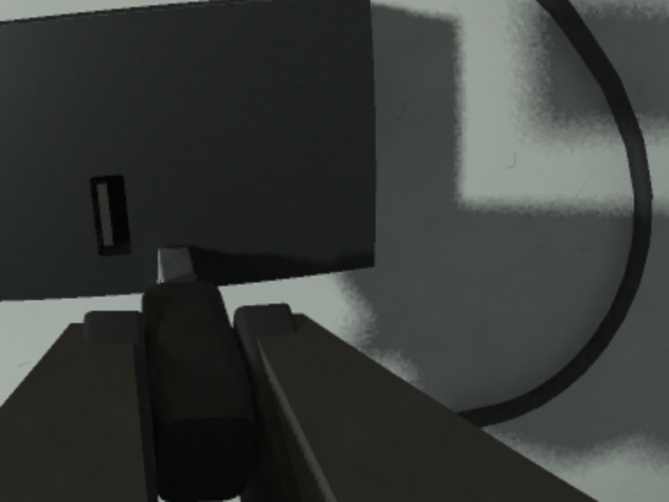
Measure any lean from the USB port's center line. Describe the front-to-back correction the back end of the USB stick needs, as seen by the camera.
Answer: Leaning toward the camera
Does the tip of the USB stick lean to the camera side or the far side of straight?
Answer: It leans to the camera side, by 4°.
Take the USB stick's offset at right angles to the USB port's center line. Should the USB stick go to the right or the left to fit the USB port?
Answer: It should go to the left.
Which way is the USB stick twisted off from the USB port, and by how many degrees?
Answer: Clockwise, 5°
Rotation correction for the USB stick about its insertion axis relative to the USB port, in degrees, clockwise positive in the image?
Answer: -5
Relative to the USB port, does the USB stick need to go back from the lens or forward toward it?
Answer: Forward toward the lens, 10.4 mm.
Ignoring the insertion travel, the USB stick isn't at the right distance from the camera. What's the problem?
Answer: It's too far from the camera.
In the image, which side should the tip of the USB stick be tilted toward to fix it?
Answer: Right
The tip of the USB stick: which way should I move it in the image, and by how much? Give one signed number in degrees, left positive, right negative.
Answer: -3°
